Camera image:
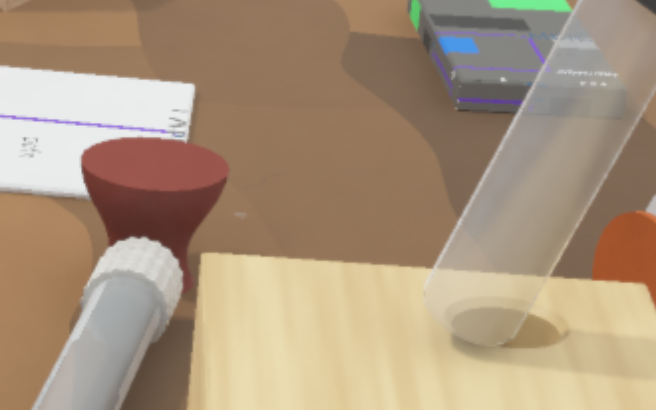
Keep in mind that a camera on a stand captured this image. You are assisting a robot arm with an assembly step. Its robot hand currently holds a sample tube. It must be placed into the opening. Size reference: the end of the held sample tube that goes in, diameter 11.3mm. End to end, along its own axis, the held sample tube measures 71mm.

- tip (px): [466, 316]
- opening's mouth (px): [506, 321]
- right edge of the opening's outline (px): [561, 329]
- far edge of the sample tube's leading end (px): [470, 295]
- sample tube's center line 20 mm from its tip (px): [548, 168]
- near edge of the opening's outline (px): [504, 343]
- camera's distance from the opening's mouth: 29.6 cm
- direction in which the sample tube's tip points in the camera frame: [-0.37, 0.78, 0.51]
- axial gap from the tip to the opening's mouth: 2.7 mm
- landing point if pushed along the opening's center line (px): [463, 339]
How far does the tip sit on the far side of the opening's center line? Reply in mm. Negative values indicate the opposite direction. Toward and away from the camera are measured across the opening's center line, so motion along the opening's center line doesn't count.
-6.3
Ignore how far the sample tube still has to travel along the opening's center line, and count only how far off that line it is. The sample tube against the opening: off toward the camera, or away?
toward the camera
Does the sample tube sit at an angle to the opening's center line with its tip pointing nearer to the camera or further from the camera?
further
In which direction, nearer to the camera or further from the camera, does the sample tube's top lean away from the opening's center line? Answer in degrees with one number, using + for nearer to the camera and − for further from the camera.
5.6
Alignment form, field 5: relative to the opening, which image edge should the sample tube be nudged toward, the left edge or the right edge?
Right edge
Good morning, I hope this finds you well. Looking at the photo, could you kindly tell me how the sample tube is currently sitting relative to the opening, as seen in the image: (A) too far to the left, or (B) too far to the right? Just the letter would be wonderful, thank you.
A
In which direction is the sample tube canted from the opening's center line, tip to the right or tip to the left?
left
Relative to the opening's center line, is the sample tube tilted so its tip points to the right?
no
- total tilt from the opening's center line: 19.6°
